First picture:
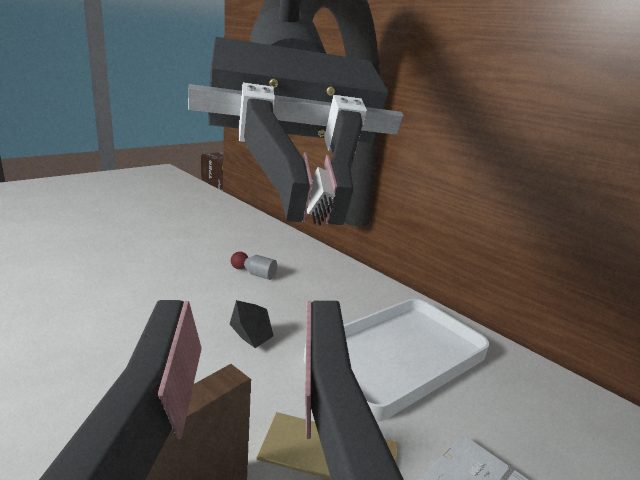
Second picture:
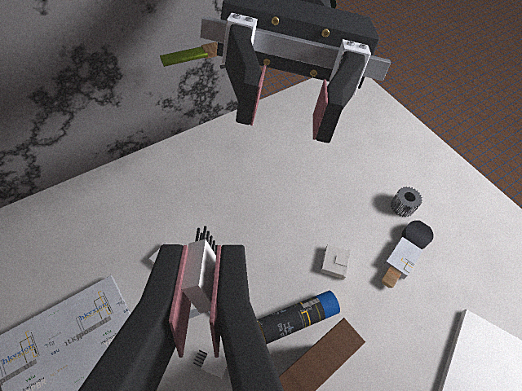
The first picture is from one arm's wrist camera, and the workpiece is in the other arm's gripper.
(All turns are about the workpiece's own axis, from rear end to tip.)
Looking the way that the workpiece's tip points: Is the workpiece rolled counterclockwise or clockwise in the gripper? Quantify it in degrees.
19° counterclockwise
